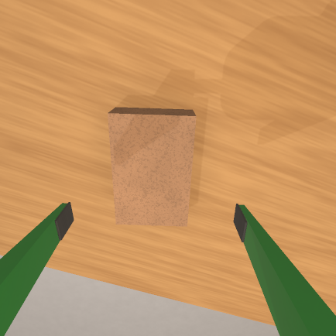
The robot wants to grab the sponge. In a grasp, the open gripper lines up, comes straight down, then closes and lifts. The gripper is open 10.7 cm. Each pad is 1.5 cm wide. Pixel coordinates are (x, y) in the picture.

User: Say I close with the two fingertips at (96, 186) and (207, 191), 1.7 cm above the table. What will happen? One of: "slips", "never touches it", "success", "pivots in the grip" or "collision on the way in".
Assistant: success
